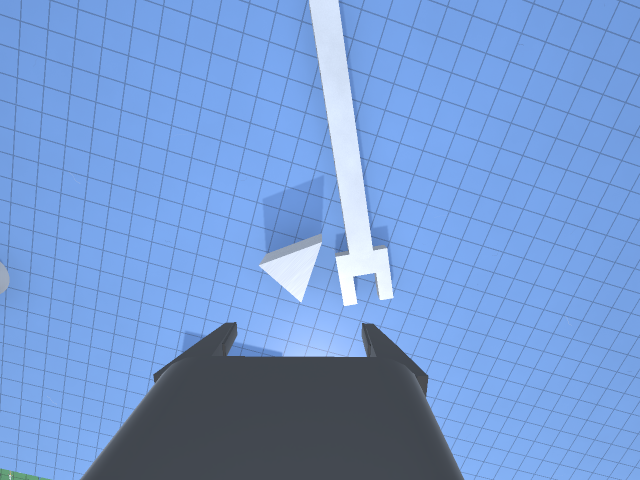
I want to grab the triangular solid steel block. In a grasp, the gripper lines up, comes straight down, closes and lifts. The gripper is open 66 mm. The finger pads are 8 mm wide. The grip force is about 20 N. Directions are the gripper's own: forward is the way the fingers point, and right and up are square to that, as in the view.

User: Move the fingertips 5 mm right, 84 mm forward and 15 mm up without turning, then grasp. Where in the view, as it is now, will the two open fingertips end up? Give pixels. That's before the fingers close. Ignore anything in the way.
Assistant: (271, 256) and (353, 256)

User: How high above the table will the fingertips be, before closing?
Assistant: 42 mm

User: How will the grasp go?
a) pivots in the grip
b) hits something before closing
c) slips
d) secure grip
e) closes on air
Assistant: e

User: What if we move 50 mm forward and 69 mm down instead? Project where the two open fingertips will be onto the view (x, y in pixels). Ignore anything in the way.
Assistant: (261, 375) and (348, 376)

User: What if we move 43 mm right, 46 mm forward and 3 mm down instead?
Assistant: (318, 297) and (414, 298)
